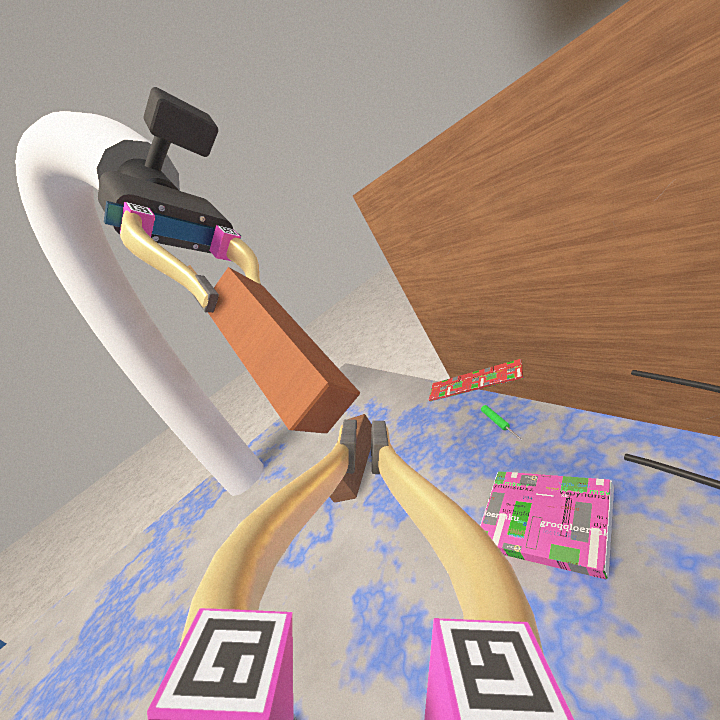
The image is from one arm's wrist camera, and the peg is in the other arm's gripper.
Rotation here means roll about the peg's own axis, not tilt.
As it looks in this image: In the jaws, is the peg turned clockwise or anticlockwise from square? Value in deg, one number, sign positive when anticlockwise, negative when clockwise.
-19
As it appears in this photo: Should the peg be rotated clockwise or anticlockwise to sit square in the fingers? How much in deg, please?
Anticlockwise, 19 degrees
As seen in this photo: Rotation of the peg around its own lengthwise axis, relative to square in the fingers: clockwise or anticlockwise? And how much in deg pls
Clockwise, 19 degrees
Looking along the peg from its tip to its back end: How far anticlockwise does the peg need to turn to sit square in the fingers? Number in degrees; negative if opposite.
19
